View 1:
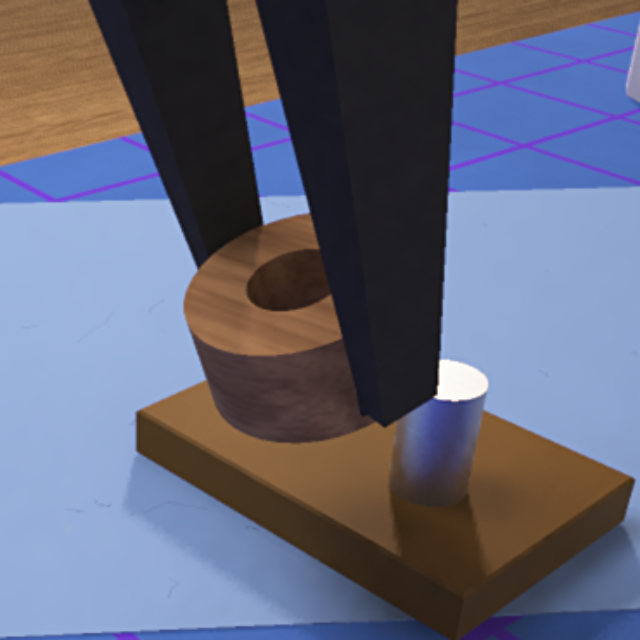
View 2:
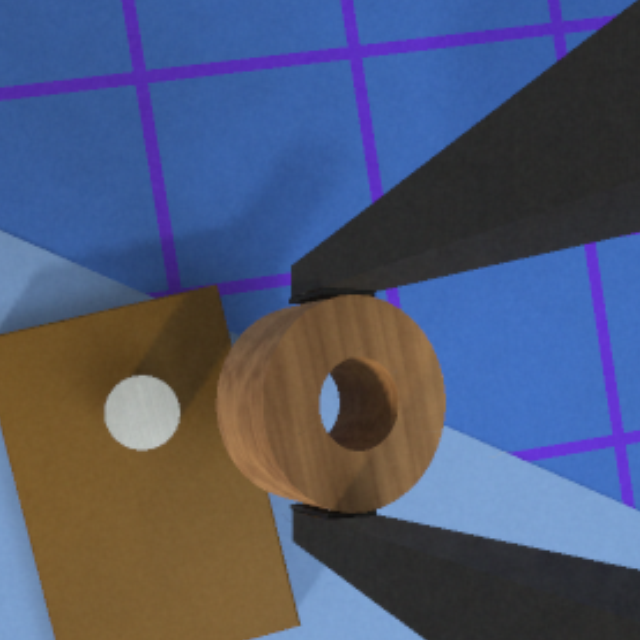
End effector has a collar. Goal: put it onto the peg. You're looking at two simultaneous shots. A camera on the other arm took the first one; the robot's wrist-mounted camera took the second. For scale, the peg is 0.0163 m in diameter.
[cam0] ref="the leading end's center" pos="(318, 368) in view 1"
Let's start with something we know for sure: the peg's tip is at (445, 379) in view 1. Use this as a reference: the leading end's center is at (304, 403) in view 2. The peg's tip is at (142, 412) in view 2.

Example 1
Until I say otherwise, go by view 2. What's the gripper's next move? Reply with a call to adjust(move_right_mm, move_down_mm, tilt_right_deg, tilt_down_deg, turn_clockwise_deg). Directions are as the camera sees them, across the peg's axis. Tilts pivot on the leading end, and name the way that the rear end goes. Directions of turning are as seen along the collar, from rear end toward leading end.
adjust(-33.6, 2.2, -20, 0, 0)
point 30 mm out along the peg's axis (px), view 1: (470, 237)
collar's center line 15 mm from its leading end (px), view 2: (344, 403)
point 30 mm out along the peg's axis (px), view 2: (135, 415)
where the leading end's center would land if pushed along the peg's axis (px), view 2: (294, 402)
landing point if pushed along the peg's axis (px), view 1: (312, 424)
